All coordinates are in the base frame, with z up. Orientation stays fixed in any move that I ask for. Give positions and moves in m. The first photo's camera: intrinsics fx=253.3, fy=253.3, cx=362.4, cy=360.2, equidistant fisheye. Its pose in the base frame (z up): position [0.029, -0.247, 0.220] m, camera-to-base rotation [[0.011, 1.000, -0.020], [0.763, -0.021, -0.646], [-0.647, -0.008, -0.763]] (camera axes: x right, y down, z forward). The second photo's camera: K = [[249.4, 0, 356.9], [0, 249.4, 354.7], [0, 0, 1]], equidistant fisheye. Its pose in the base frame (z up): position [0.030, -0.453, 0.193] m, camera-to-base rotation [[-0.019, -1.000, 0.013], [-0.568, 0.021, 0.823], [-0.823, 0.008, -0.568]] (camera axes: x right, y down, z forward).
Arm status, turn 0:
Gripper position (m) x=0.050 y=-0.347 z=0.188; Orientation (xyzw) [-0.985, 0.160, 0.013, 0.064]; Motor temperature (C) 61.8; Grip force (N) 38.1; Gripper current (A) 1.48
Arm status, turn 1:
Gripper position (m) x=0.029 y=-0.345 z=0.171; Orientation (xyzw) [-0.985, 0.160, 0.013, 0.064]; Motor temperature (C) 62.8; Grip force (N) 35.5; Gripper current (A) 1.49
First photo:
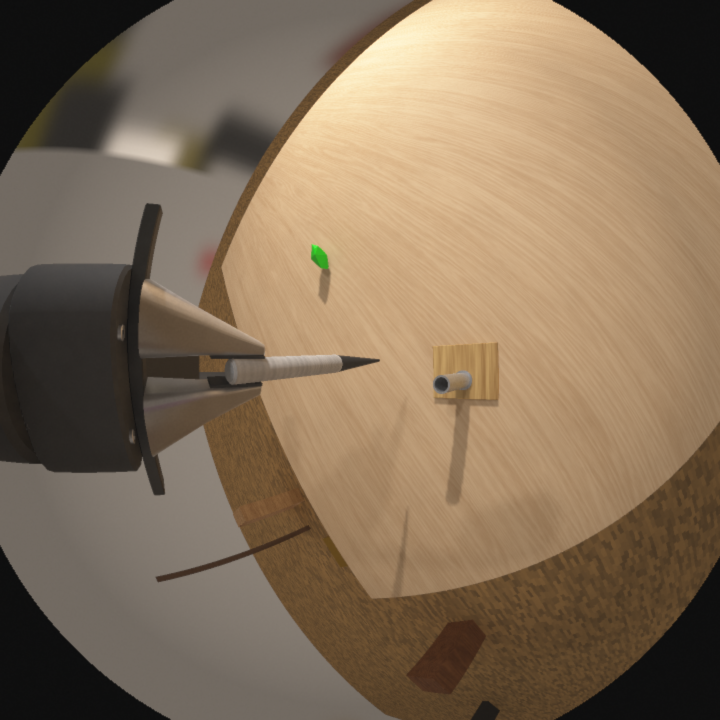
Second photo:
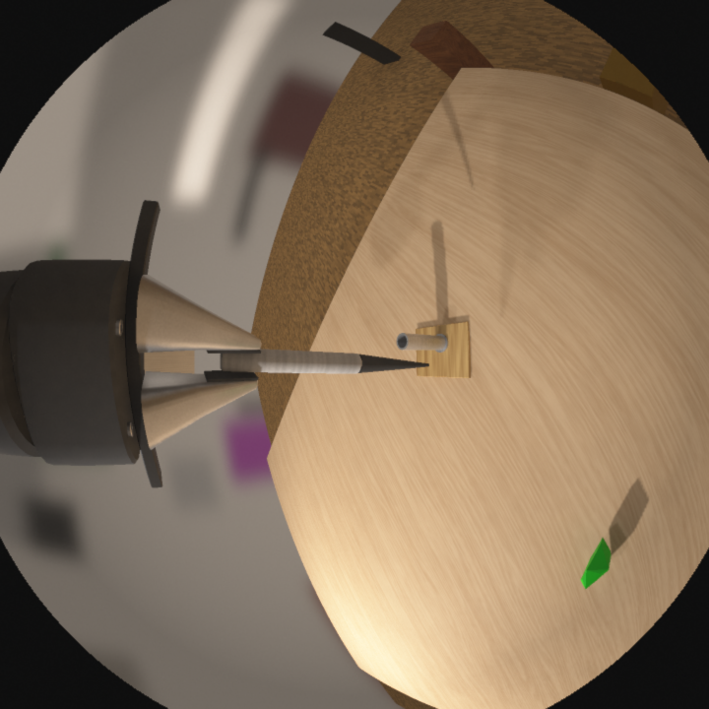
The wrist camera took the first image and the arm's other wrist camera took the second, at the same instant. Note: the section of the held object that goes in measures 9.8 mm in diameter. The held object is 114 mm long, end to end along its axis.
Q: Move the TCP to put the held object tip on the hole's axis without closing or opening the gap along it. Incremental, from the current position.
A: x=0.018 y=0.041 z=0.000
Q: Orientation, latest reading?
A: [-0.985, 0.160, 0.013, 0.064]
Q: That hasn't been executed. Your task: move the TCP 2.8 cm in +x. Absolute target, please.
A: x=0.057 y=-0.345 z=0.171
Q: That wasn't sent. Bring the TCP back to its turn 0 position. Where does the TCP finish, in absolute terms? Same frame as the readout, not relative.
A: x=0.050 y=-0.347 z=0.188
